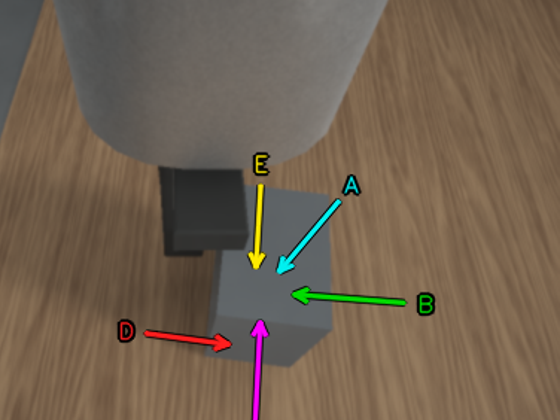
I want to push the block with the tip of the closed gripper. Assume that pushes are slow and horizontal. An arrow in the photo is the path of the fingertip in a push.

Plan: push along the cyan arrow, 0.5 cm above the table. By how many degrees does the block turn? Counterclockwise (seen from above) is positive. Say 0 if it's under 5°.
0
